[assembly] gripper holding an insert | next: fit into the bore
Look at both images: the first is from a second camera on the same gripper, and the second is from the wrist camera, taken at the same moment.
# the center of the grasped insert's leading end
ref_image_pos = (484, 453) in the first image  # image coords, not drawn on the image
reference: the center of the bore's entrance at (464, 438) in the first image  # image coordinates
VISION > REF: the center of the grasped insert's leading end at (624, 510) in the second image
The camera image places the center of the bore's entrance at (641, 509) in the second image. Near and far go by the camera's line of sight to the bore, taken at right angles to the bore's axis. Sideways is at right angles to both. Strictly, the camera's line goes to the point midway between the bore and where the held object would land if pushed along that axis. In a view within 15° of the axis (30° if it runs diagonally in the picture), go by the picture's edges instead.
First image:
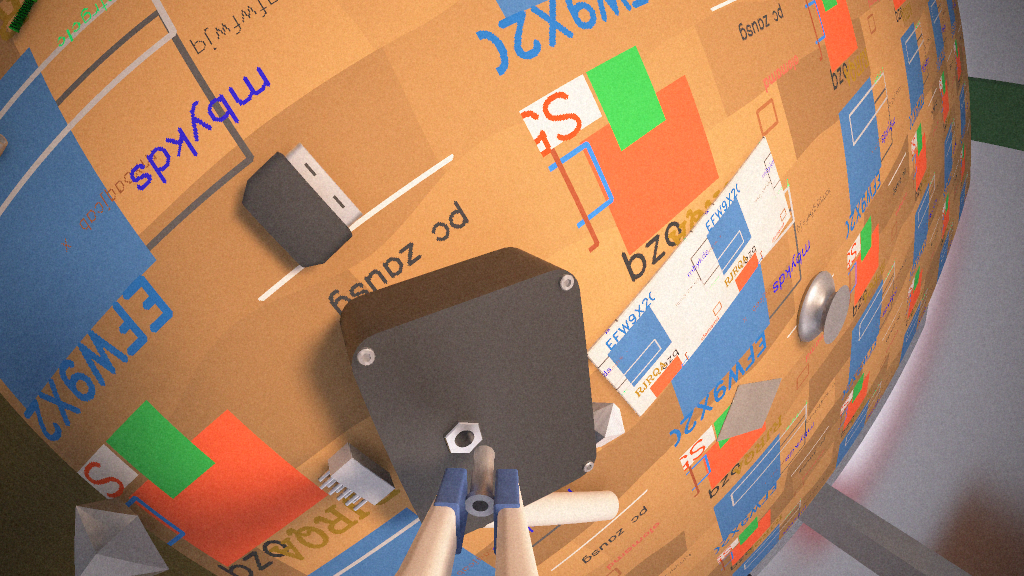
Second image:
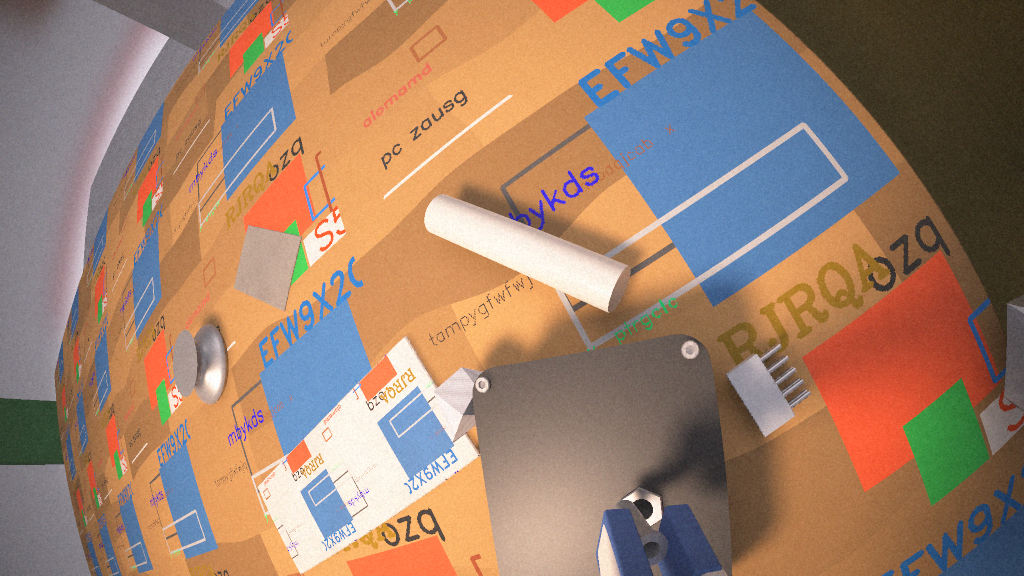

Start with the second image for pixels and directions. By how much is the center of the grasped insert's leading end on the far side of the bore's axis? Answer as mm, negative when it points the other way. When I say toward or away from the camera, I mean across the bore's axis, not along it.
-0.6
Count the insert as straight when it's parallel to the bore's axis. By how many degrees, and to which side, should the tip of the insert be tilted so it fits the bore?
25° to the right
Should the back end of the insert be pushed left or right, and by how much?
Left, 25°
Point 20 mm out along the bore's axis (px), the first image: (487, 473)
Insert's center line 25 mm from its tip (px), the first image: (480, 503)
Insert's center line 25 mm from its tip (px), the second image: (649, 548)
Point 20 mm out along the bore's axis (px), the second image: (629, 534)
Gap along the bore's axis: 7.7 mm
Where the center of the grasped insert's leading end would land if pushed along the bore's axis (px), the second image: (629, 502)
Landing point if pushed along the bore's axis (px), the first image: (475, 440)
